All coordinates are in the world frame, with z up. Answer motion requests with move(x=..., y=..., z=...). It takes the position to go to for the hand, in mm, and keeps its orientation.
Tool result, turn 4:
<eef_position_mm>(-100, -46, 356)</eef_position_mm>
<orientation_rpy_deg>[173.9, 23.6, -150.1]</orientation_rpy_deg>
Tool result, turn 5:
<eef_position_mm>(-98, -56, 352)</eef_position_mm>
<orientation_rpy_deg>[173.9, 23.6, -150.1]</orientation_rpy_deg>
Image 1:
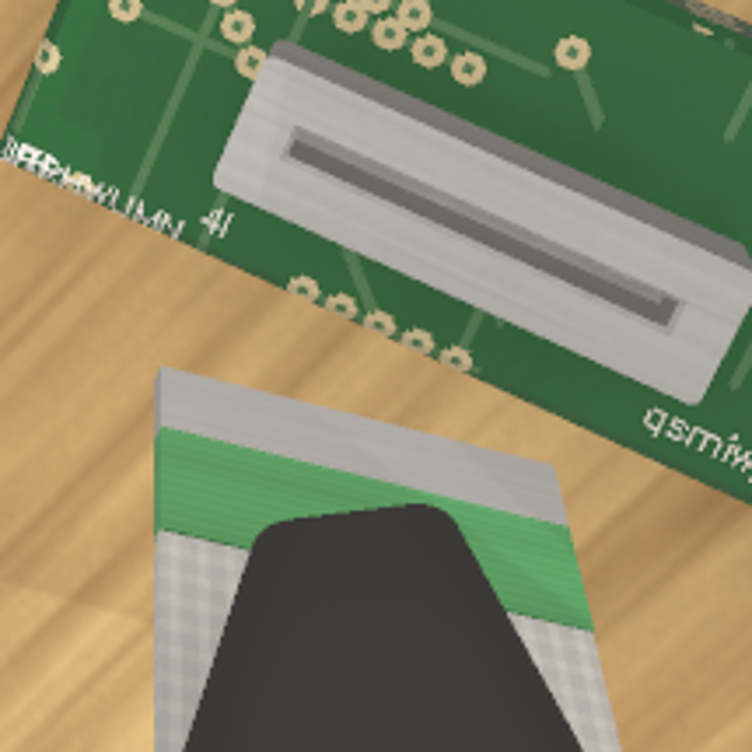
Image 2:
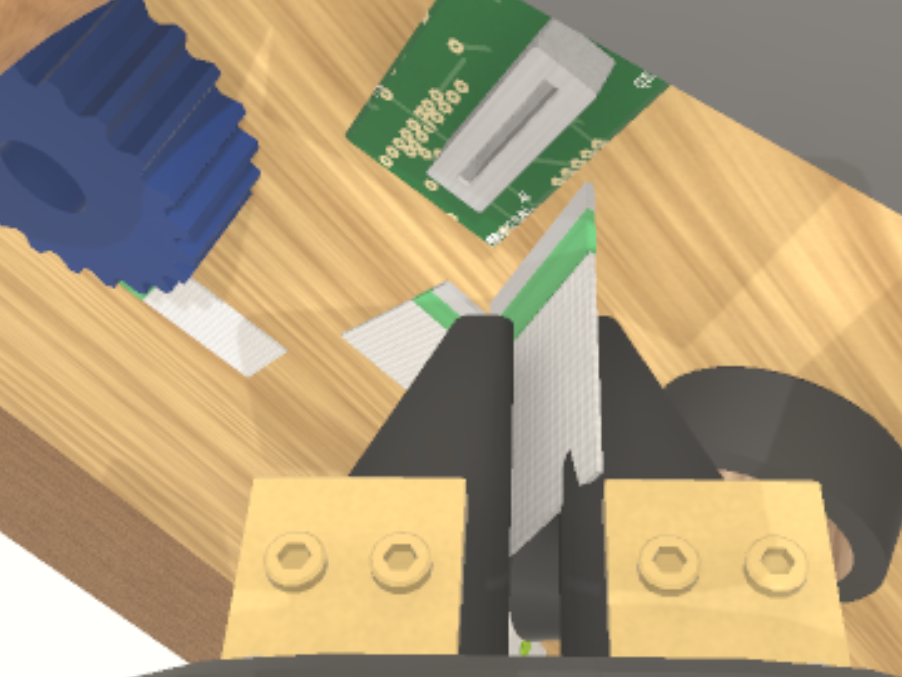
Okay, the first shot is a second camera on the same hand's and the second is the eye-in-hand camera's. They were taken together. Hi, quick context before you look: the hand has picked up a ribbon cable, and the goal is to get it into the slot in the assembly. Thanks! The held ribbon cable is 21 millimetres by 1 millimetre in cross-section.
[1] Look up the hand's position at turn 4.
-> (-100, -46, 356)
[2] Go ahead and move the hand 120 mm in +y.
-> move(x=-98, y=64, z=352)
